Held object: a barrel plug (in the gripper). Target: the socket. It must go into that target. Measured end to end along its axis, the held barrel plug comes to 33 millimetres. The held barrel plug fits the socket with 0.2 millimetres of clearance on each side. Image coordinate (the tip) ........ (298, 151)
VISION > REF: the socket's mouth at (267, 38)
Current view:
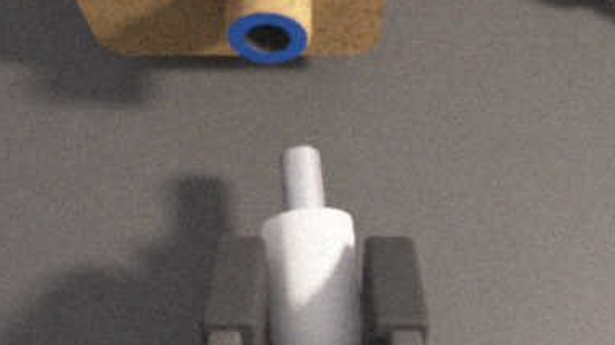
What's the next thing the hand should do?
Swing the barrel plug's tail end 6° left, pivoting on its tip. Shift the barrel plug 4 mm left and 9 mm to the near side. Then guide it straight in.
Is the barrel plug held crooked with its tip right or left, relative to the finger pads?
left
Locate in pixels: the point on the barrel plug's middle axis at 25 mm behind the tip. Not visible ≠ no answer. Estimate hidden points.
(317, 328)
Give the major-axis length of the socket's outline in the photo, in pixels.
46 px
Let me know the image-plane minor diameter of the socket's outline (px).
29 px
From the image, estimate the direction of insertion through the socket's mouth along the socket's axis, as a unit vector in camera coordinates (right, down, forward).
[0.00, -0.96, 0.28]
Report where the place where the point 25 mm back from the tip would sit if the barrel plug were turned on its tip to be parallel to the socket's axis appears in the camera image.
(296, 329)
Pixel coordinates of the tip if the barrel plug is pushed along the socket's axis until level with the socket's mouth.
(299, 81)
